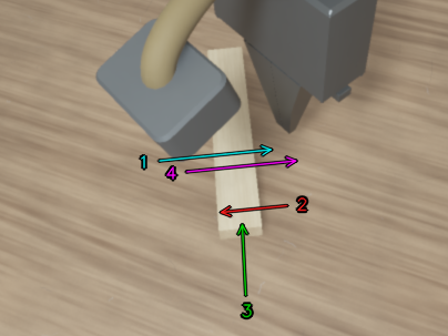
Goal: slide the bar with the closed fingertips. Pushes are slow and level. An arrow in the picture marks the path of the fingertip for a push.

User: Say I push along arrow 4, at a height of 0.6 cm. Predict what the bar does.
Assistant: It slides, and turns counterclockwise by about 40° (seen from above).
